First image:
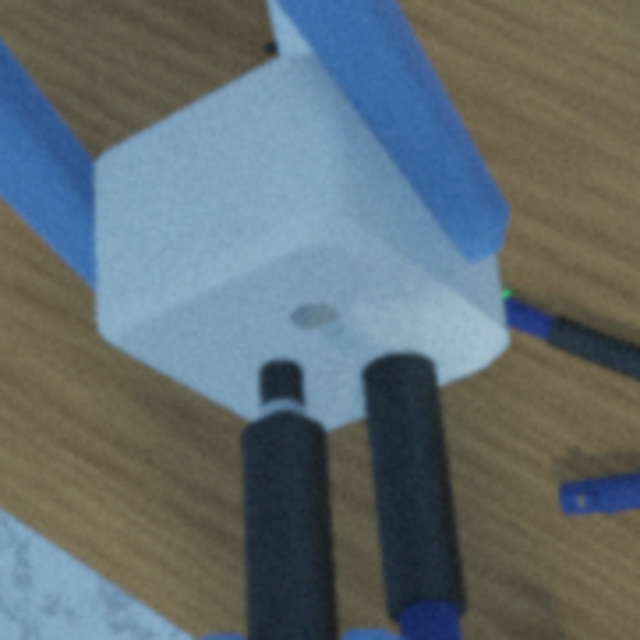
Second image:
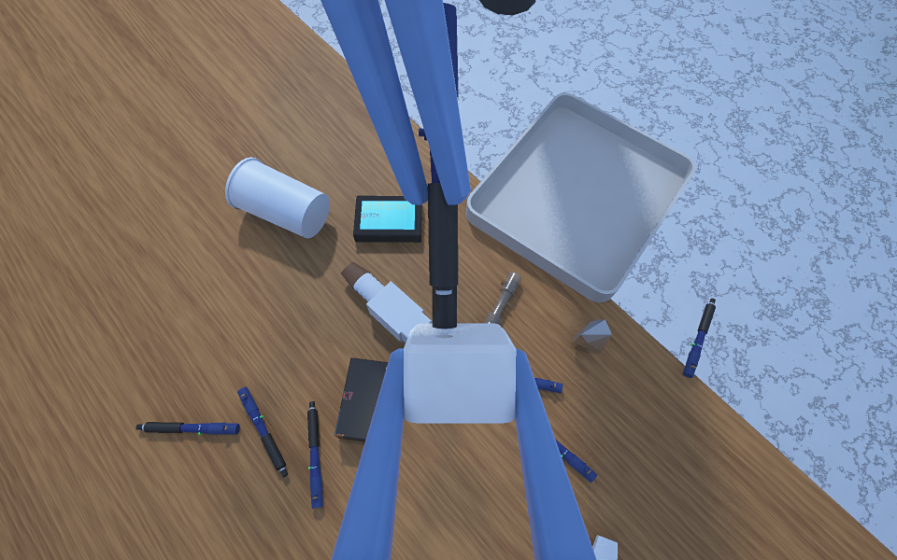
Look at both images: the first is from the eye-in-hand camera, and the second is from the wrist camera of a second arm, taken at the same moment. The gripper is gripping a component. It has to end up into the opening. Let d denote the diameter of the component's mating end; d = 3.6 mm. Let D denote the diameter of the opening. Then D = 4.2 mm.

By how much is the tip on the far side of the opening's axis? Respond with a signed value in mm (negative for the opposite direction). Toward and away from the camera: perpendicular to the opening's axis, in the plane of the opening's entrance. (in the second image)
-5.5
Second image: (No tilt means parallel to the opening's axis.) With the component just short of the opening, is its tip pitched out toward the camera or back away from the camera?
Back away from the camera
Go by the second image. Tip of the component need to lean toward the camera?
Yes
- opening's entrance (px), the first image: (314, 316)
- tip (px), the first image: (280, 370)
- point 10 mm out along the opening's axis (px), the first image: (324, 421)
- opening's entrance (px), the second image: (444, 336)
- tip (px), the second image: (444, 309)
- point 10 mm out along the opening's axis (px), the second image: (444, 296)
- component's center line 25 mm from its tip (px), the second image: (442, 201)
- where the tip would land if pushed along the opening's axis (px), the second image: (444, 341)
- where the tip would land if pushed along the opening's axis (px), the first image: (274, 291)
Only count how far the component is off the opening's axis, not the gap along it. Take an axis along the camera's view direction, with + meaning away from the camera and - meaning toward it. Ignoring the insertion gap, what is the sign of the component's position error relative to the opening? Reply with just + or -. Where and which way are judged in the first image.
-
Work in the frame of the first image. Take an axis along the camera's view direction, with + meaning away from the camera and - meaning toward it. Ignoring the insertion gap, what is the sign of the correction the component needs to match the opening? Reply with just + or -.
+
